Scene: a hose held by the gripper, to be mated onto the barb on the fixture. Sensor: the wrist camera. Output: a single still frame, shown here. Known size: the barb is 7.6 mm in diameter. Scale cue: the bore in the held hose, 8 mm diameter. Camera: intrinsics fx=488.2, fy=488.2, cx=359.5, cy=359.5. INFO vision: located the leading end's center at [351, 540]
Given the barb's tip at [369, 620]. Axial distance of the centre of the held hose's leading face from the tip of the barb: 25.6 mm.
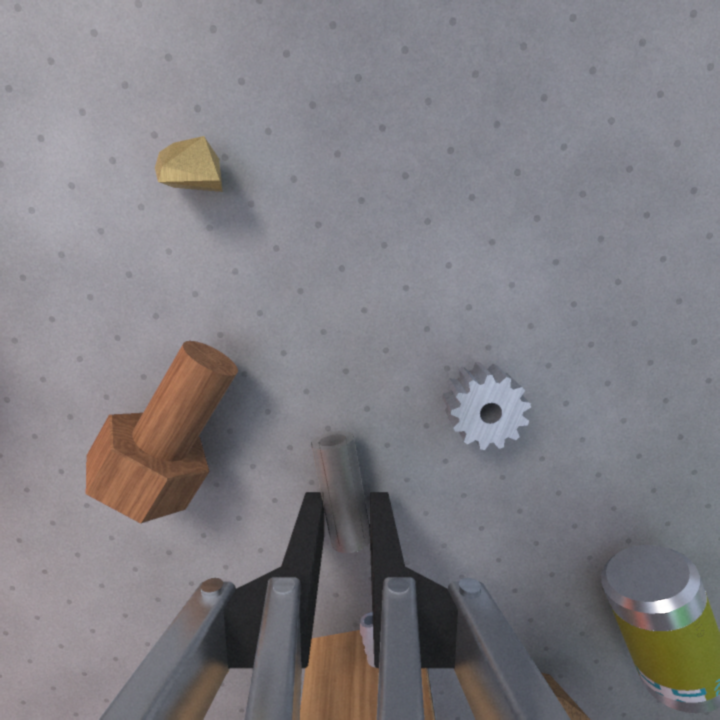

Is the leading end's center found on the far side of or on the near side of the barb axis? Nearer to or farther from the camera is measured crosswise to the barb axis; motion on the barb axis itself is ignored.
far side

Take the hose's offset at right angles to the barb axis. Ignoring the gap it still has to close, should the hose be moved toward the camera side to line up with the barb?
Yes

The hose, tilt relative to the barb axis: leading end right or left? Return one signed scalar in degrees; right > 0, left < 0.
-3
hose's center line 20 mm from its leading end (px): [340, 481]
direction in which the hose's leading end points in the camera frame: [0.16, 0.96, 0.24]
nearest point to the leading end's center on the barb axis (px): [351, 549]
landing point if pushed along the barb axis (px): [368, 609]
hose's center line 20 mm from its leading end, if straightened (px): [336, 482]
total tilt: 3 degrees
